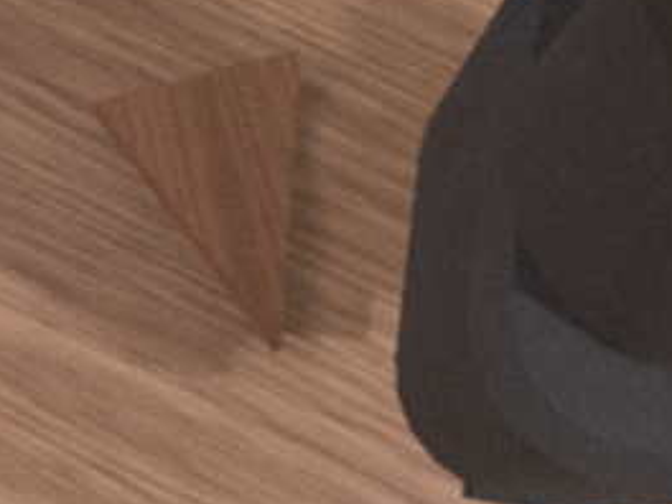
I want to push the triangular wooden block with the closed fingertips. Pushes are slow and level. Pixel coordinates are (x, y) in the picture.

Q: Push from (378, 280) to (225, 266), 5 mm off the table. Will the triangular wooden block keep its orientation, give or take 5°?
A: No.
